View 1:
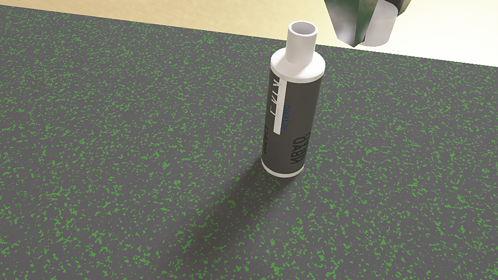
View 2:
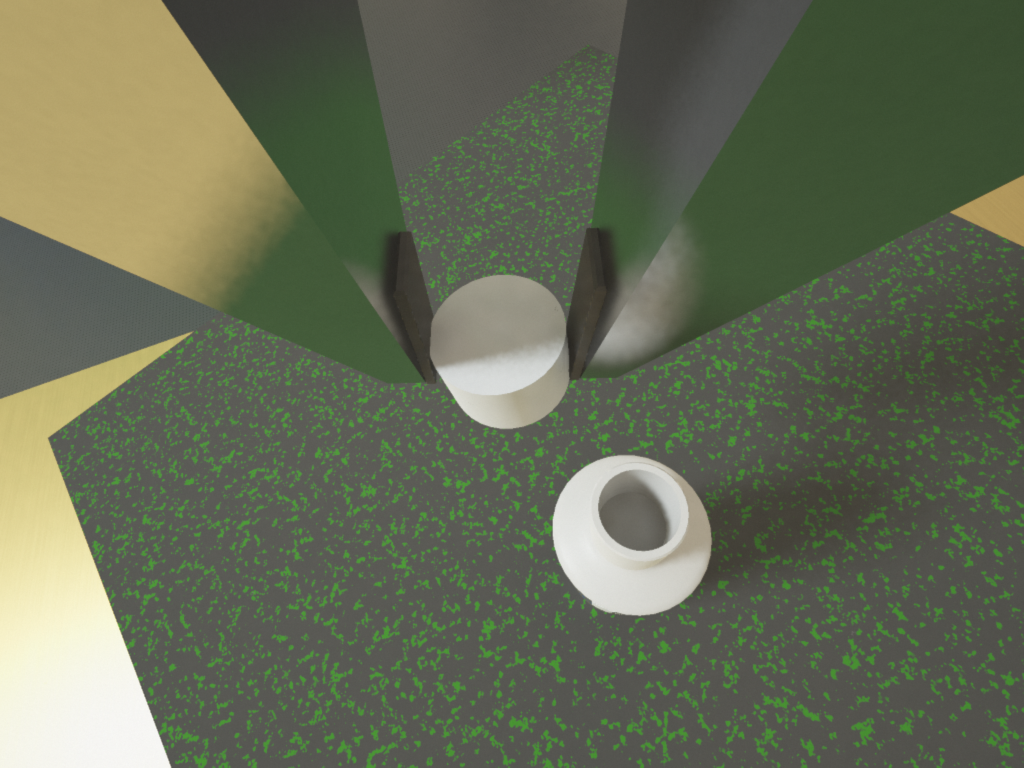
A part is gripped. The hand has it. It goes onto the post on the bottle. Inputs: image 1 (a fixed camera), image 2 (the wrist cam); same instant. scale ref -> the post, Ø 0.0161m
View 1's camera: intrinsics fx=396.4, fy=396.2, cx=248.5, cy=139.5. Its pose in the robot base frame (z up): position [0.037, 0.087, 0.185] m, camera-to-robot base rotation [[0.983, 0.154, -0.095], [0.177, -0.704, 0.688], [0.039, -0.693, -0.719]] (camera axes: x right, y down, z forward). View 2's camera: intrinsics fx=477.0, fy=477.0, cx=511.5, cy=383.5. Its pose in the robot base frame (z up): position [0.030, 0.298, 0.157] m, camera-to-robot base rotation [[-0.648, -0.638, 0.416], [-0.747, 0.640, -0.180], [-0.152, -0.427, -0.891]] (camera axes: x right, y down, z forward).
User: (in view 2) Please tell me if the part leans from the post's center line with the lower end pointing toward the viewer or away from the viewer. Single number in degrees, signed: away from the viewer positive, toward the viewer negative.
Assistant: 0

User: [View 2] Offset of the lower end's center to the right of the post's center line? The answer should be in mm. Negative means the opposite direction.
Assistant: -19

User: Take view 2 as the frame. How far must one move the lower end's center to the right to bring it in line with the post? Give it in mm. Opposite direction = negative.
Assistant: 19

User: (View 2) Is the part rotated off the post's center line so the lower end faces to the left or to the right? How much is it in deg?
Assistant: 0°

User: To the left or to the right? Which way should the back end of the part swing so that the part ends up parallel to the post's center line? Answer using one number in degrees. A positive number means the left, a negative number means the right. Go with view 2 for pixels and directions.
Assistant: 0

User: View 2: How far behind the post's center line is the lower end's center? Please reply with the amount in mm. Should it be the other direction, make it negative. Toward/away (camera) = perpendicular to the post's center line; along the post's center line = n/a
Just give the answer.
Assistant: 28

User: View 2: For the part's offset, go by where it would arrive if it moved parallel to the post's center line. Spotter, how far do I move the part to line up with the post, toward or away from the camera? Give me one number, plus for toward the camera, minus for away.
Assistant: +28 mm
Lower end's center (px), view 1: (367, 34)
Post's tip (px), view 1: (303, 28)
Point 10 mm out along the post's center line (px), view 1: (305, 10)
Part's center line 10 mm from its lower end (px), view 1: (372, 17)
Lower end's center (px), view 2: (510, 372)
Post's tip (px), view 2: (638, 508)
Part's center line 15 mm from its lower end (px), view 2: (495, 331)
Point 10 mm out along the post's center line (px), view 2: (644, 495)
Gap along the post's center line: 1 mm
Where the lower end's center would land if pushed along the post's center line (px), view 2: (511, 375)
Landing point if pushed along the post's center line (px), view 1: (366, 37)
